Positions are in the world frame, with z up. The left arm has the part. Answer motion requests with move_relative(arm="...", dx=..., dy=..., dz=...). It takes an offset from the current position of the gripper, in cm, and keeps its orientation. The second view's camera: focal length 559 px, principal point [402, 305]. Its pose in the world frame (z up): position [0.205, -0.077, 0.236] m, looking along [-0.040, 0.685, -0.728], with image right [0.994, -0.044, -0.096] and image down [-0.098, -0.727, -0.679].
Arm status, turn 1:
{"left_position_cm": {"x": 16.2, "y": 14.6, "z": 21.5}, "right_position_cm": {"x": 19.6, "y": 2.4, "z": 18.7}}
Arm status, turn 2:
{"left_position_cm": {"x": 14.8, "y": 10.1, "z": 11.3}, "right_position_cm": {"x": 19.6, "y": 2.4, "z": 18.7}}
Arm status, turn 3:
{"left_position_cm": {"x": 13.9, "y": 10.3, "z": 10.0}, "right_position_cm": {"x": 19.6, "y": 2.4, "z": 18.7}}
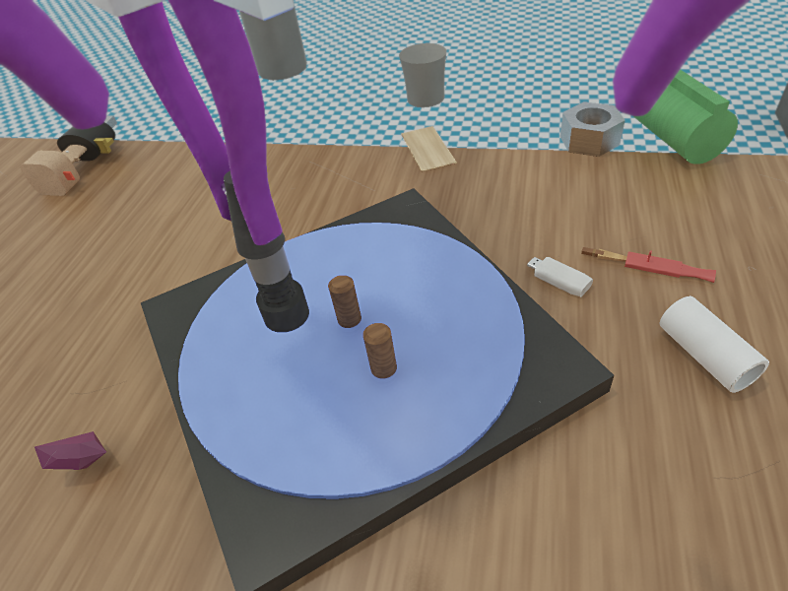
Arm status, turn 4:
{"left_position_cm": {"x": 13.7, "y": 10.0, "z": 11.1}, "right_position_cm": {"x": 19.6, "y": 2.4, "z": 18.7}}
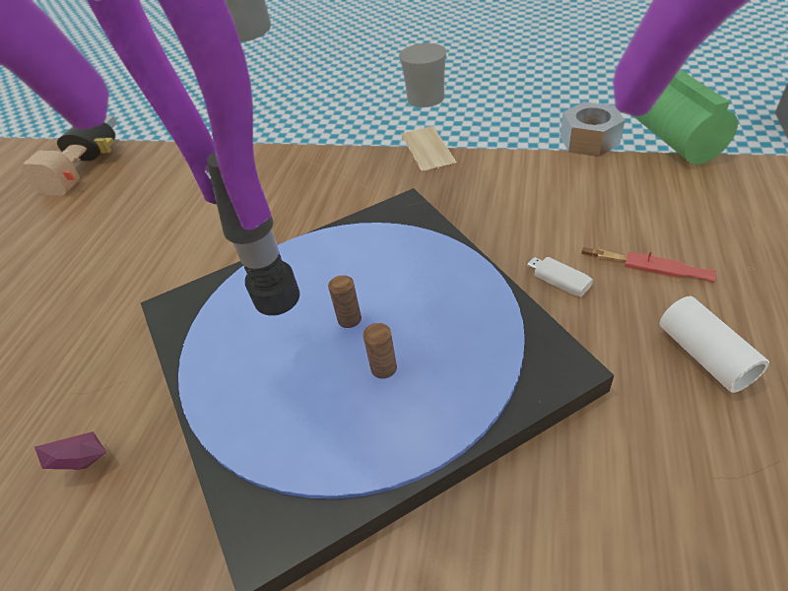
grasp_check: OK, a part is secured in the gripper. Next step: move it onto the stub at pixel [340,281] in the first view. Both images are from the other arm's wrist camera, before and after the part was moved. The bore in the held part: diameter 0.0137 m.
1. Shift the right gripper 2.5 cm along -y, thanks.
move_relative(arm="right", dx=0.0, dy=-2.5, dz=0.0)
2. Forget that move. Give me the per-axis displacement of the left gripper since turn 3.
{"x": -0.2, "y": -0.3, "z": 1.1}
